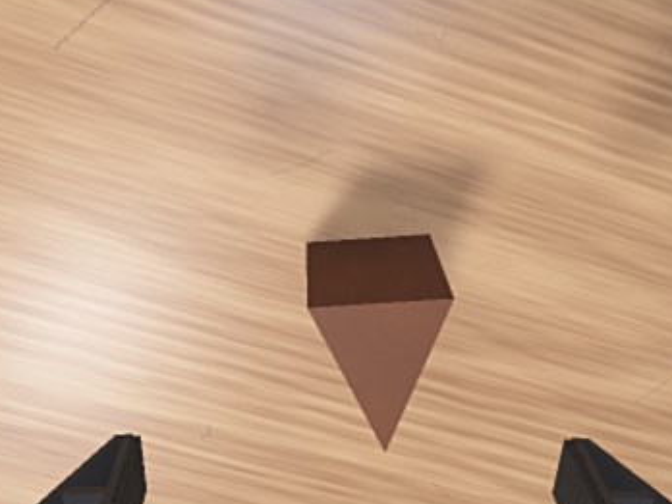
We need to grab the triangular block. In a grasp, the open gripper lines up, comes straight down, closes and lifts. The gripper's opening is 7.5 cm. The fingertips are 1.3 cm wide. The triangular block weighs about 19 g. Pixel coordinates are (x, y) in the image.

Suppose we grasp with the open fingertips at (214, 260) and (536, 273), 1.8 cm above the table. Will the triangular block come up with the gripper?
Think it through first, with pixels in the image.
Way in: clear.
The fingers overlap it by 1.4 cm from their tips.
Width at the pads: 3.1 cm
Once gripped, the pads press on it head-on.
Weight: about 19 g
Center of mass: (375, 318), 1.3 cm horizontally from the middle of where it's gripped
The pads can hold that.
Answer: Yes
